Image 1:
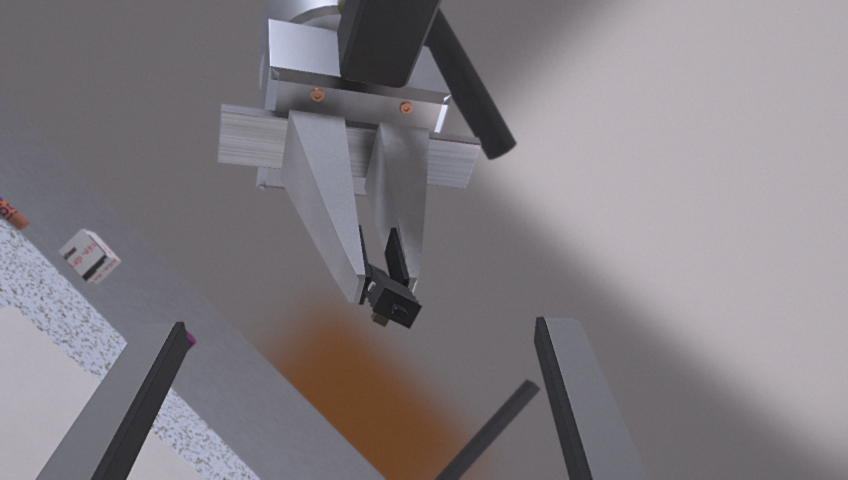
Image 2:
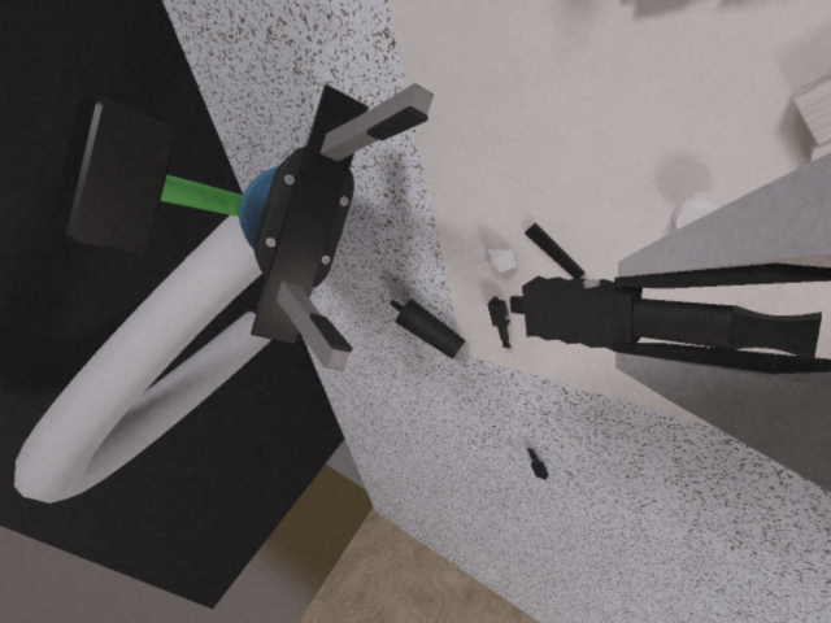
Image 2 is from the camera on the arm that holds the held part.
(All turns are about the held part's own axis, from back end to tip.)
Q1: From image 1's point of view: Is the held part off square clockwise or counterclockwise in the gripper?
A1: clockwise
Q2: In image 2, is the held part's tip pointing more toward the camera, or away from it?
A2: away
